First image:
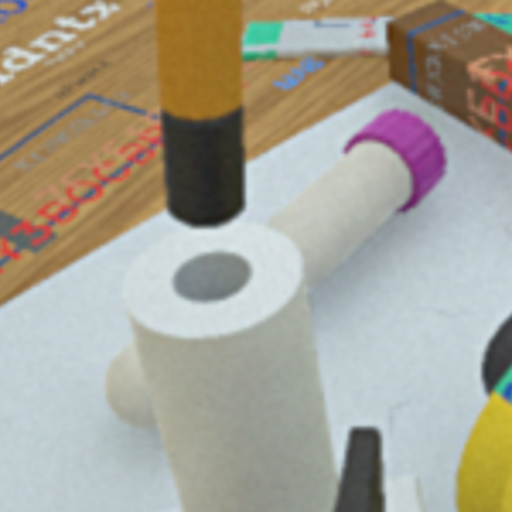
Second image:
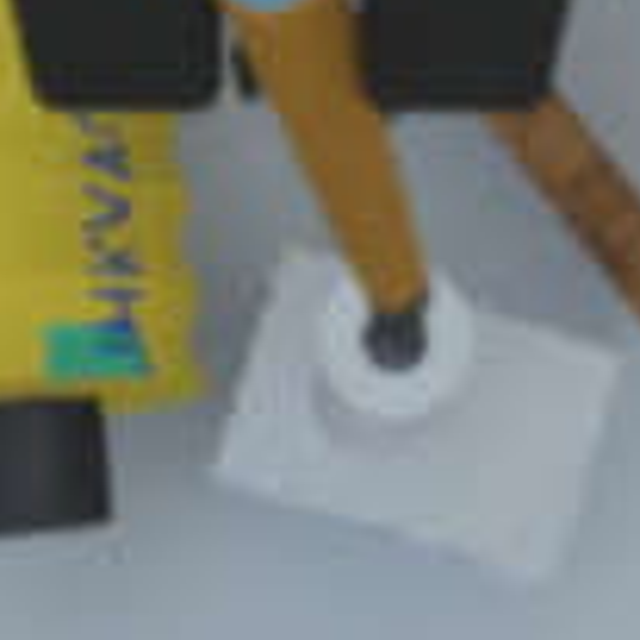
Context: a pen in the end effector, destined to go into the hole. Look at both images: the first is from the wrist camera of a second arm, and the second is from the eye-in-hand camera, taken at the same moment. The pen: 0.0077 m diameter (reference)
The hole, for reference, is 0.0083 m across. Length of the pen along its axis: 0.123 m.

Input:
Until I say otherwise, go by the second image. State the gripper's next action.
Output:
Tilt the pen's back end 7° to the right, pivoting on its leading end. Shift the pen 0.34 cm toward the bottom of the picture. Then push it straight in.
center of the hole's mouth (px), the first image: [212, 276]
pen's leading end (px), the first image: [206, 213]
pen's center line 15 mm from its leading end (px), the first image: [200, 71]
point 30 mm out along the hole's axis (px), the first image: [160, 12]
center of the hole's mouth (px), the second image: [395, 338]
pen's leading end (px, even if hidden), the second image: [400, 295]
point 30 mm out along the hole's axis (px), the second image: [410, 293]
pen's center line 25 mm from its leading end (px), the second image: [383, 252]
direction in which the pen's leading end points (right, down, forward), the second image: [0.12, -0.03, 0.99]
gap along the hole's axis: 1.00 cm
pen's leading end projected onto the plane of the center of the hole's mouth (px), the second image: [395, 310]
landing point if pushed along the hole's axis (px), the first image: [223, 294]
